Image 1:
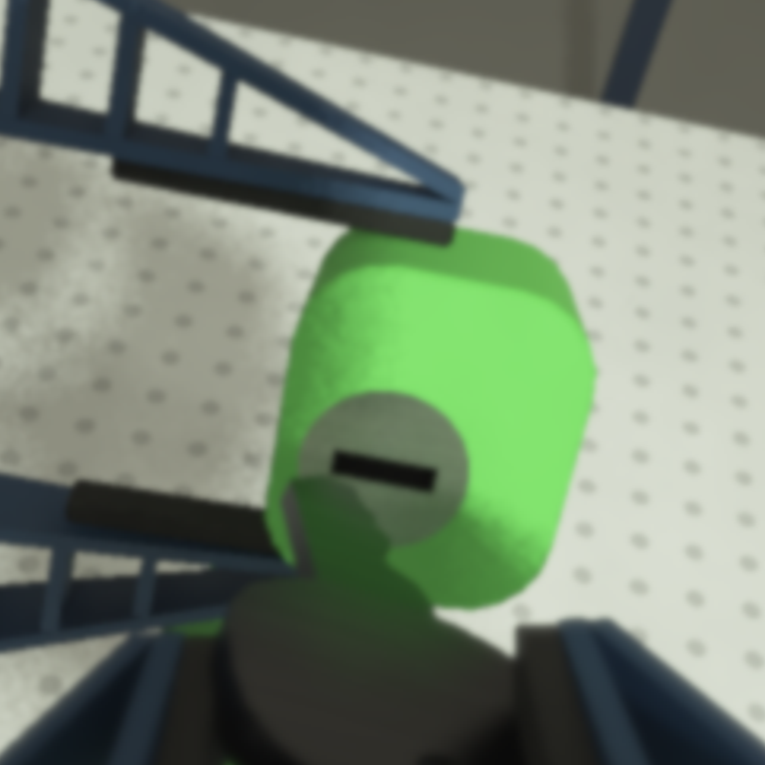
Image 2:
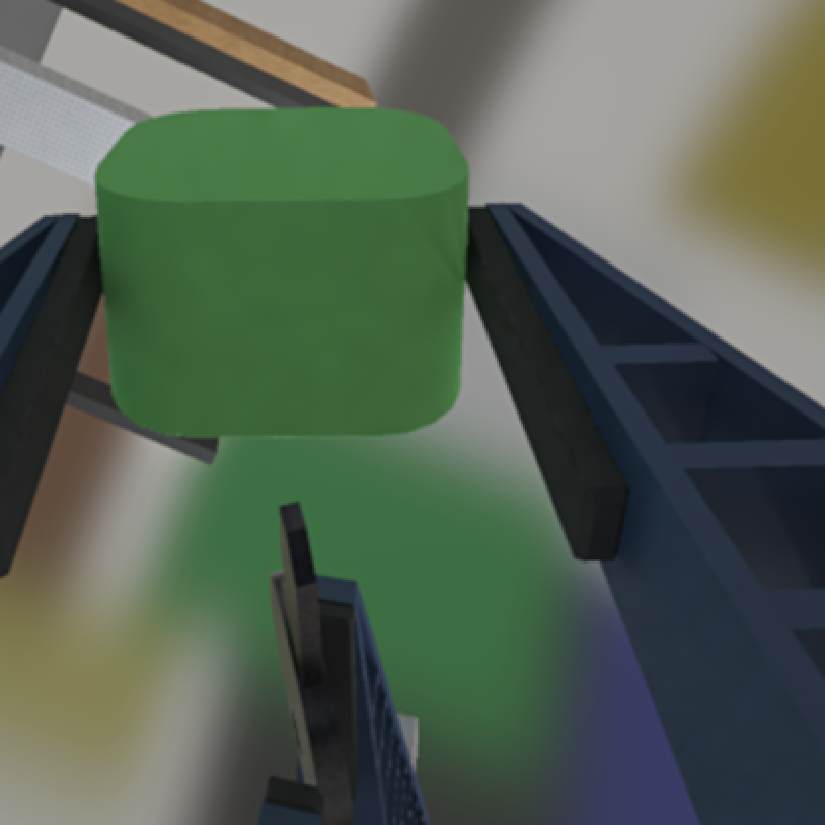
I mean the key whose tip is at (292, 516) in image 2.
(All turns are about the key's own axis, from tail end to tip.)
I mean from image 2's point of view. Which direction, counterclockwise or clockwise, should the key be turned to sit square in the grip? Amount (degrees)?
clockwise, 26.5°
